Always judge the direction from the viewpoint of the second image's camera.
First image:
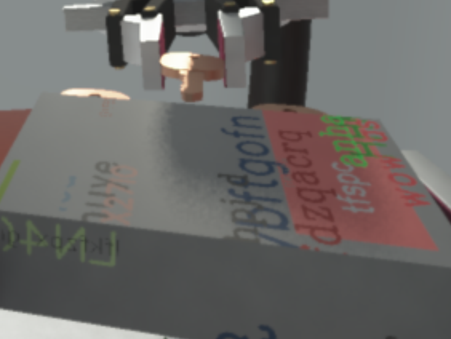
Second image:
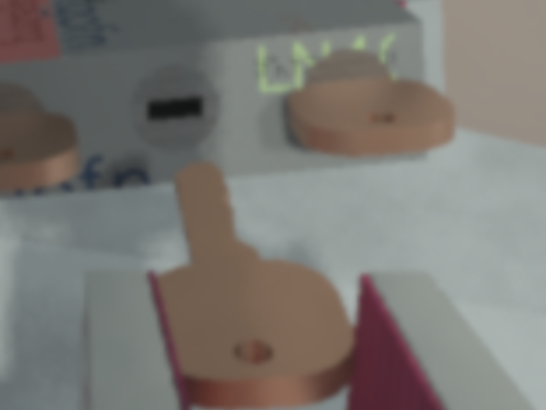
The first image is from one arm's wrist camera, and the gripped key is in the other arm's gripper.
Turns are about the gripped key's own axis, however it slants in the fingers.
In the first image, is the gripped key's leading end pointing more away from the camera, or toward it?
toward
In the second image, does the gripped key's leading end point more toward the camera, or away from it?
away
